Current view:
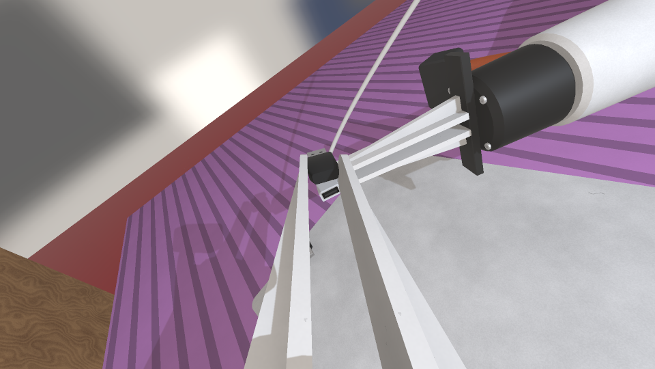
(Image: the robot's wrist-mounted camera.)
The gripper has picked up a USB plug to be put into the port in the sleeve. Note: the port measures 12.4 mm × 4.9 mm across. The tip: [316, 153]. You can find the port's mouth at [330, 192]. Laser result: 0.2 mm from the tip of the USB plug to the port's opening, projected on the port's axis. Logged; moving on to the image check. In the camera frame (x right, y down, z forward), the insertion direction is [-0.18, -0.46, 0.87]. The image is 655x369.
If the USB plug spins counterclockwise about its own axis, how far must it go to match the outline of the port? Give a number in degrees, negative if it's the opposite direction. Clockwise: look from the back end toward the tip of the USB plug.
12

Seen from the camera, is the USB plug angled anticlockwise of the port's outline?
No

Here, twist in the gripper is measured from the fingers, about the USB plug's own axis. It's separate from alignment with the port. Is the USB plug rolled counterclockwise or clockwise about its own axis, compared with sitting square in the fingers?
counterclockwise

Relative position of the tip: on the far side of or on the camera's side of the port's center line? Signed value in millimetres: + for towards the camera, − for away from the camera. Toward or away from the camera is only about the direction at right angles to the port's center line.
31.8

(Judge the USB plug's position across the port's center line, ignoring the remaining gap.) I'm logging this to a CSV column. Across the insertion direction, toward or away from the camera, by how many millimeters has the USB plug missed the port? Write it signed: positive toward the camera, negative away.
31.8

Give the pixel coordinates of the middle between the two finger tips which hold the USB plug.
[322, 165]

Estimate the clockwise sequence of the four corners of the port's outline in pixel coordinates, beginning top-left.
[321, 193], [336, 186], [339, 191], [324, 199]

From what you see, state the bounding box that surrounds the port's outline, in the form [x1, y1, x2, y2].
[321, 186, 339, 199]

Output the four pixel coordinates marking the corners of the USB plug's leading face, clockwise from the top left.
[306, 152], [324, 147], [326, 154], [308, 159]

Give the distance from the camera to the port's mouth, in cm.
17.4 cm

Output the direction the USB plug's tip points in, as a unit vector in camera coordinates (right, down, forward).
[-0.17, -0.45, 0.87]

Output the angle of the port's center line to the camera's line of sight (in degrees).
31 degrees

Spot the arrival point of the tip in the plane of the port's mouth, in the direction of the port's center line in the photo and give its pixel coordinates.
[316, 153]

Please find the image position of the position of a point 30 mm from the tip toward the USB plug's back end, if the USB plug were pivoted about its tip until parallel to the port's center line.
[324, 172]
